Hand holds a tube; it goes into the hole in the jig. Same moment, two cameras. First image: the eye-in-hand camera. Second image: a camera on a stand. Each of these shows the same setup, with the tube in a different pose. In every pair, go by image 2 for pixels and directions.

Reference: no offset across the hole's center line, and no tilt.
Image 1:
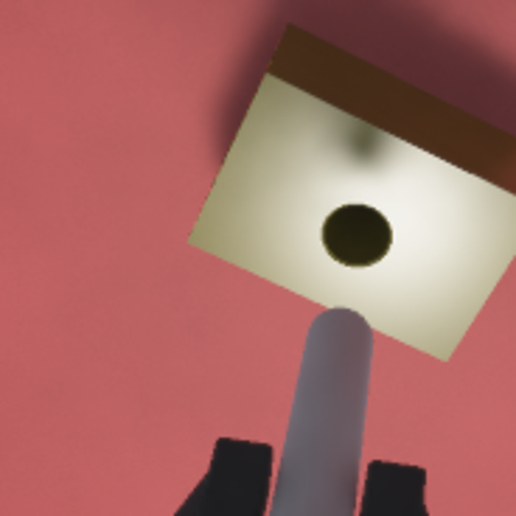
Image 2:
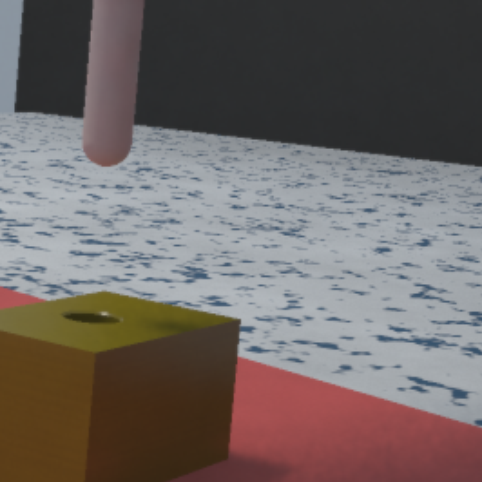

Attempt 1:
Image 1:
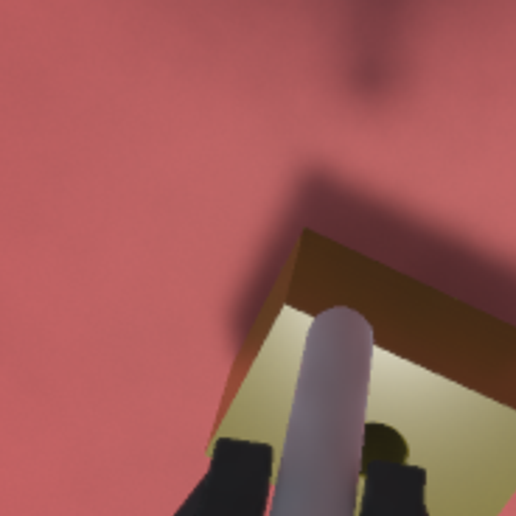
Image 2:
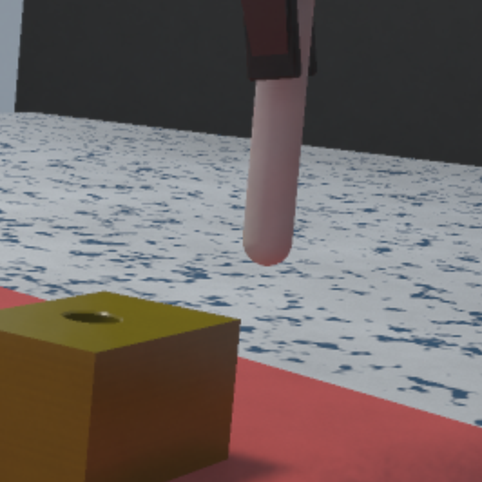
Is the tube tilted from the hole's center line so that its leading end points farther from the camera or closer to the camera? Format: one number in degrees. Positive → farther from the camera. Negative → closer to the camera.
0

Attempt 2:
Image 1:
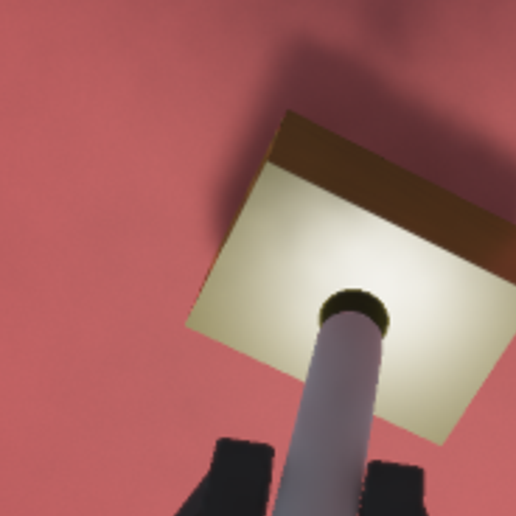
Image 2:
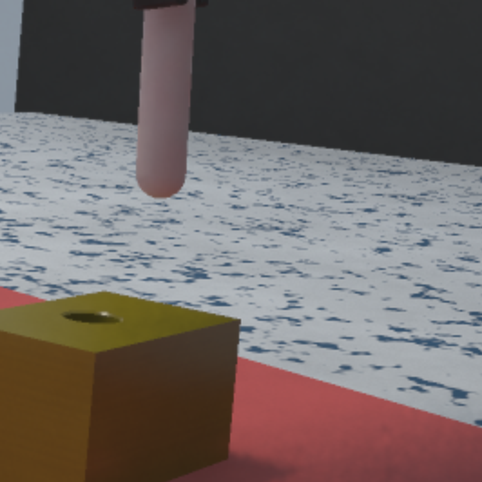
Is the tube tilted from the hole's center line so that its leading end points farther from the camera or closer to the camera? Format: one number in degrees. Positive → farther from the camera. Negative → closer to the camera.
-2

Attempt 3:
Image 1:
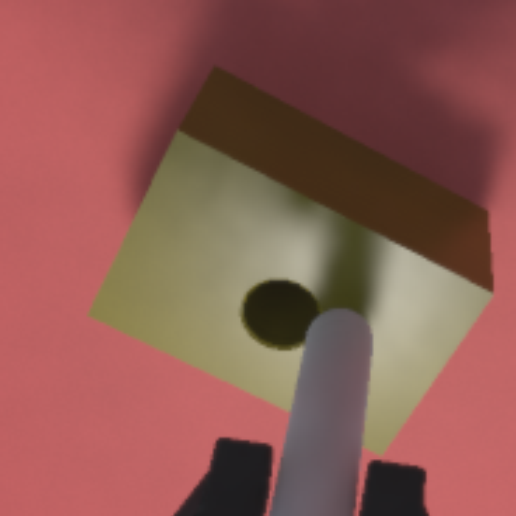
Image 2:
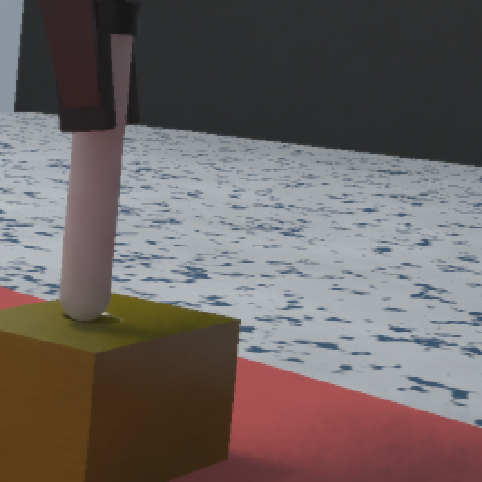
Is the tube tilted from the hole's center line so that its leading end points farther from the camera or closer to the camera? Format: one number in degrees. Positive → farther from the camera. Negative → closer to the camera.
0
